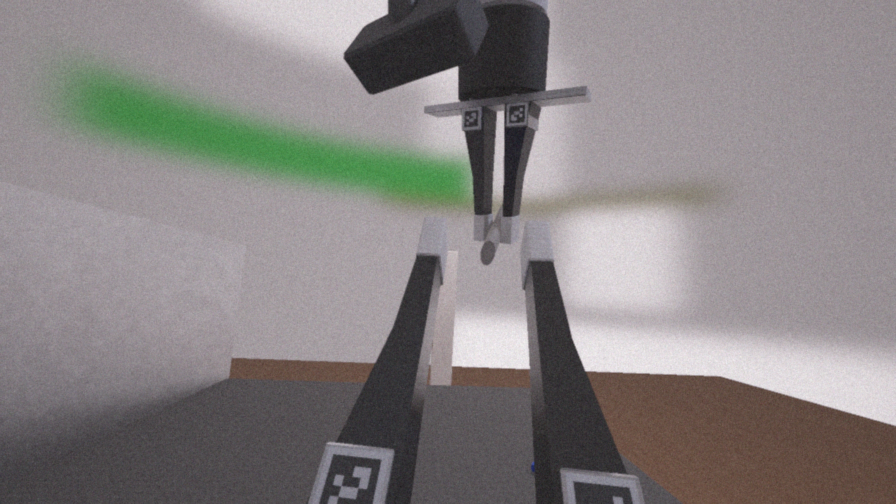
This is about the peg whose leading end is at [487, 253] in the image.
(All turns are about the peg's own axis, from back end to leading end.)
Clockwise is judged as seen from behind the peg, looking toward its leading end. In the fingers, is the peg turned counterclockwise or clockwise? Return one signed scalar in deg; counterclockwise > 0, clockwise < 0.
15
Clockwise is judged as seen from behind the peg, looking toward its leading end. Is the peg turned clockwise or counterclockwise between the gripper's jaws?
Counterclockwise
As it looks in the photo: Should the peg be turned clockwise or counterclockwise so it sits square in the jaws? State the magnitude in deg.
Counterclockwise, 15°
